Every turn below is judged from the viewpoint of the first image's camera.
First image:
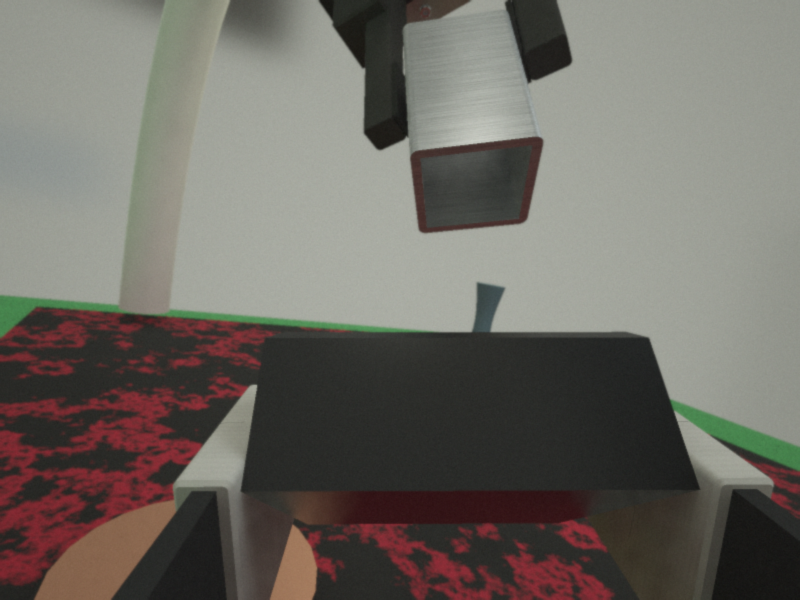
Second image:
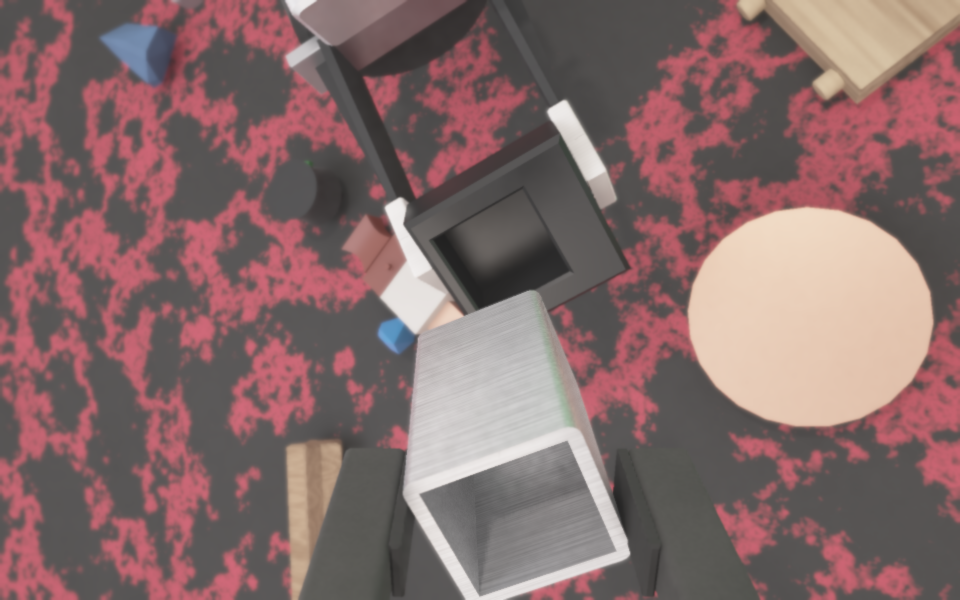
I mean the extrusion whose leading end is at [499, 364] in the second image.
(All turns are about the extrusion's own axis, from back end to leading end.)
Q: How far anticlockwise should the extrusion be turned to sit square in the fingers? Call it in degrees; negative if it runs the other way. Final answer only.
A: +22.6
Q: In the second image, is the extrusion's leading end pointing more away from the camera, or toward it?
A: Away
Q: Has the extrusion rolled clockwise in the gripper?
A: Yes
